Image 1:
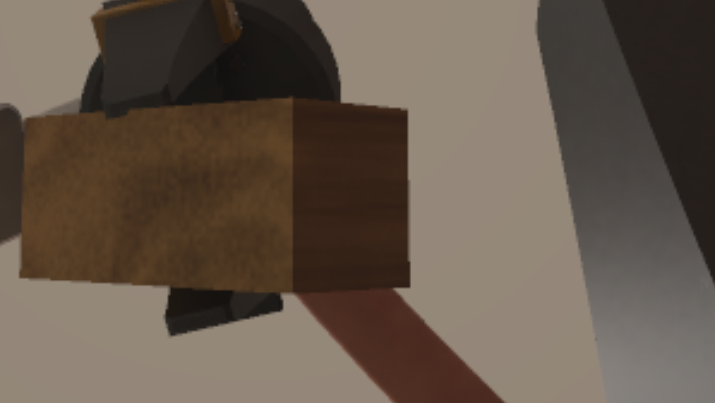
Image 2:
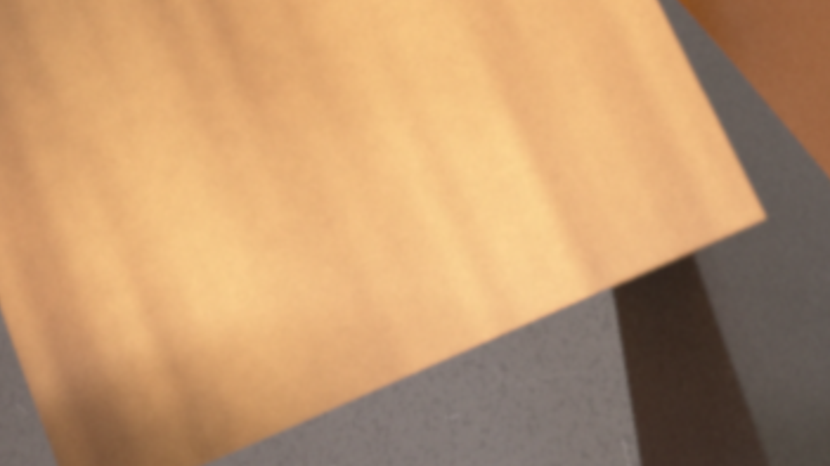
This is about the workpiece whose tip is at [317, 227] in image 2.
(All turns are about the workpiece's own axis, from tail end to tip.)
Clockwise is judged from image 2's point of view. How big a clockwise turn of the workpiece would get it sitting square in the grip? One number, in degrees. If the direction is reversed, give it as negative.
23
